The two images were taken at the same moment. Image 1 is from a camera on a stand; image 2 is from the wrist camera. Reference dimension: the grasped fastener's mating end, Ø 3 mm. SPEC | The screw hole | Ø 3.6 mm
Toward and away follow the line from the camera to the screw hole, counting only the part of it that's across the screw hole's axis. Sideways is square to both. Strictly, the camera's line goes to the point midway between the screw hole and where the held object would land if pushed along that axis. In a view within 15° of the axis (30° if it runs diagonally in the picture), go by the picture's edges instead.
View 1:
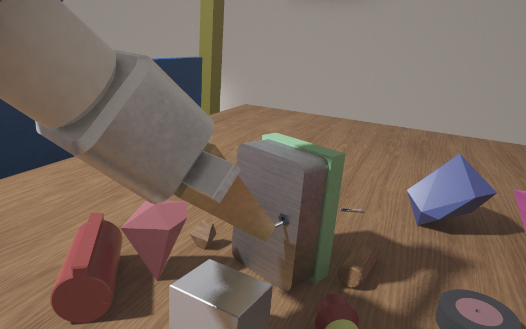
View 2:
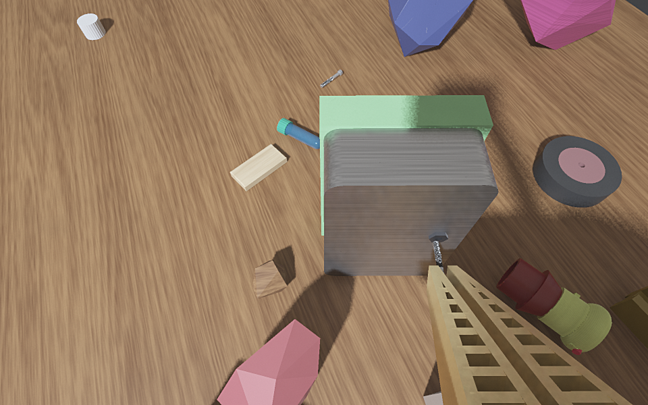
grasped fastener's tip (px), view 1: (281, 223)
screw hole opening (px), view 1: (282, 219)
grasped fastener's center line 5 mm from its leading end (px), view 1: (277, 225)
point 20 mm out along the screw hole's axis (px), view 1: (263, 226)
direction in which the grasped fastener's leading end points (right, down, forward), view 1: [0.70, -0.17, 0.70]
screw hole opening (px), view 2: (438, 239)
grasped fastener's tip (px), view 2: (435, 242)
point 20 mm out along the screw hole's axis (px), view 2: (445, 279)
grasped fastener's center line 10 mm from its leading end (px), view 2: (439, 261)
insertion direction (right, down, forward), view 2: [0.00, -0.86, 0.50]
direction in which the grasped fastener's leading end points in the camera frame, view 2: [-0.01, -0.86, 0.50]
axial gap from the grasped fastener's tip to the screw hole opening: 0.2 mm
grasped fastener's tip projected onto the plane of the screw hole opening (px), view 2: (435, 241)
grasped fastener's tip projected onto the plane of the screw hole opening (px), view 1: (281, 223)
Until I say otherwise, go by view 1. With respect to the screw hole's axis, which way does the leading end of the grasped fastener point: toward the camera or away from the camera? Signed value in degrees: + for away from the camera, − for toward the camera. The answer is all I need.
0
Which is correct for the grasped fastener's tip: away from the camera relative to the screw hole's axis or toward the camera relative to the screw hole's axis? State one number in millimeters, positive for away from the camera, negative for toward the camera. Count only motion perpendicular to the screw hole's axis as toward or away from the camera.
2.5
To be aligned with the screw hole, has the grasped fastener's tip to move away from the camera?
no
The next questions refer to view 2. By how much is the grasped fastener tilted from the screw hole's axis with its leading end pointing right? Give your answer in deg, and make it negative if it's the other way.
0
